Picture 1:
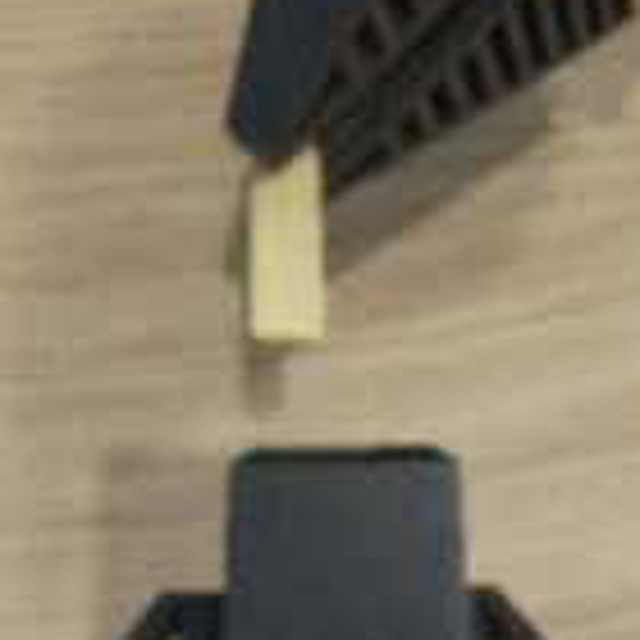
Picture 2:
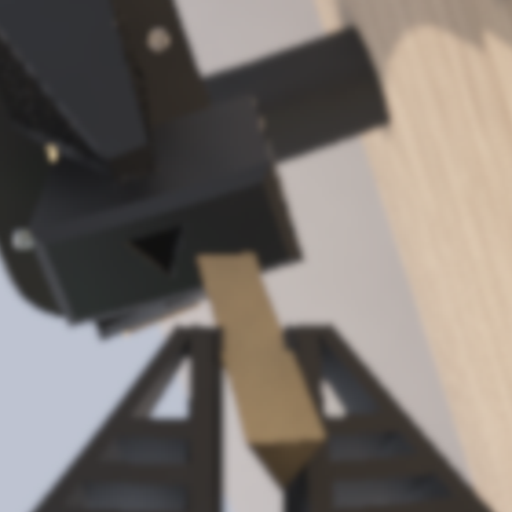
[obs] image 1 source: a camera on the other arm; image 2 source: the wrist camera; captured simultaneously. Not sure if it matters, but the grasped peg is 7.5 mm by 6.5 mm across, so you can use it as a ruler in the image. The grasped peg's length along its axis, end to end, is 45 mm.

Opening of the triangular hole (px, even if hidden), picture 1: [309, 484]
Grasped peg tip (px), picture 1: [283, 344]
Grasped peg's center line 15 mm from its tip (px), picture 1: [282, 224]
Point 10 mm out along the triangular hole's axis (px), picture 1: [308, 386]
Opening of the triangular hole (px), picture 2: [160, 248]
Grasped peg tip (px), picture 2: [225, 269]
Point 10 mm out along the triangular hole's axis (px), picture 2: [158, 276]
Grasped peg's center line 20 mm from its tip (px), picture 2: [246, 337]
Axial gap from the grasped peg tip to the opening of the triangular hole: 18 mm
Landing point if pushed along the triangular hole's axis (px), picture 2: [219, 219]
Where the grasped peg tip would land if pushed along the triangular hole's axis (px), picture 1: [284, 502]
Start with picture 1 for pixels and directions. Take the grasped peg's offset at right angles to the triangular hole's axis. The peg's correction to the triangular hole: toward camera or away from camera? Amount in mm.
Toward camera, 10 mm.
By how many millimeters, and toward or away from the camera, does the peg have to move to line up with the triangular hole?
10 mm toward the camera.
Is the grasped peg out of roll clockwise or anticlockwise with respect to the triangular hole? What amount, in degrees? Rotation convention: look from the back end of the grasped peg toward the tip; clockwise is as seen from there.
Clockwise, 20 degrees
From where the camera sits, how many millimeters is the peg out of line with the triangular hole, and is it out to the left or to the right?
3 mm, to the left
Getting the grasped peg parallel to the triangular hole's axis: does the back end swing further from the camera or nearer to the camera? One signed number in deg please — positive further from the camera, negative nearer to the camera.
-5
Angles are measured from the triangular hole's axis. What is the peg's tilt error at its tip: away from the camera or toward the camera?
The tip is off by 5° toward the camera.
